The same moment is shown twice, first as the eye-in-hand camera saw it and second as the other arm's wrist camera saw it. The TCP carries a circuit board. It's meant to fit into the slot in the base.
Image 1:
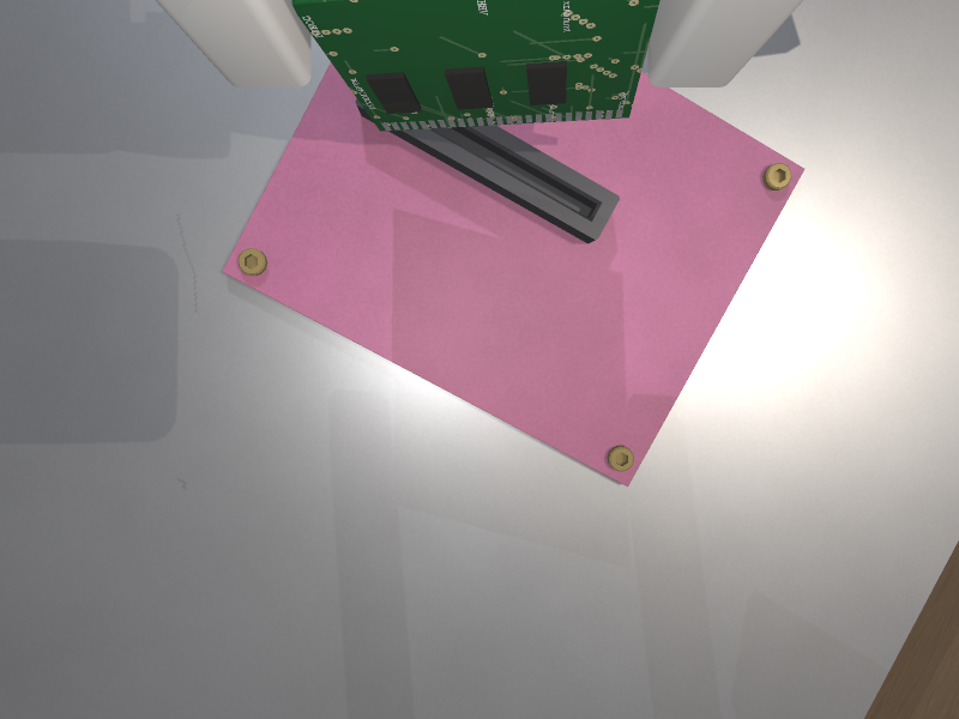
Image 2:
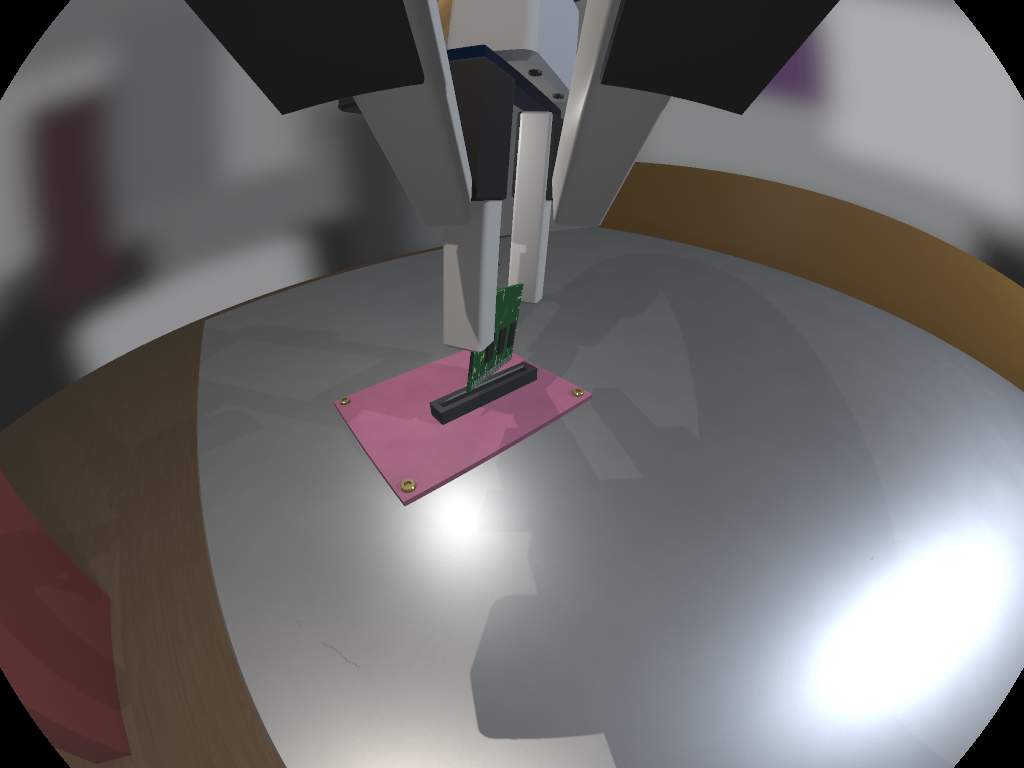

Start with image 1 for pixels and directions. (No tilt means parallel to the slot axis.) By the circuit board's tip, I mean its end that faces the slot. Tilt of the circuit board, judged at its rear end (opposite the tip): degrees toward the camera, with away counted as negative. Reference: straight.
-3.4°
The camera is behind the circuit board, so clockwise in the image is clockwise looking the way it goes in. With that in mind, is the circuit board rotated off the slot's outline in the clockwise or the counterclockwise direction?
It's rotated off in the counterclockwise direction.
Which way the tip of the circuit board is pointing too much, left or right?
It points too much to the right.
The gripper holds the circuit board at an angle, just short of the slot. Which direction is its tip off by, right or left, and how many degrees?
Right, 12.0 degrees
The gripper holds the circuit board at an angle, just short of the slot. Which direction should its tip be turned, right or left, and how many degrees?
Left, 12.0 degrees
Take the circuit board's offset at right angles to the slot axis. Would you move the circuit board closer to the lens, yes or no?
Yes
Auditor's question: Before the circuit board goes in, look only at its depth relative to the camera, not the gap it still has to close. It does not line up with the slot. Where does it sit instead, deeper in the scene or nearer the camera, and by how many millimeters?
Deeper in the scene, 4 mm
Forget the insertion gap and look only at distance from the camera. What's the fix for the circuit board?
Move it toward the camera.
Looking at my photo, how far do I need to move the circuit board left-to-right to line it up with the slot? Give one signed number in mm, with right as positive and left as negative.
-1 mm
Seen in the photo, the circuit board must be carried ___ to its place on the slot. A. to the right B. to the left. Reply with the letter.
B
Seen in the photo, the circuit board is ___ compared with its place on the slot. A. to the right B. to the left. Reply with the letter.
A
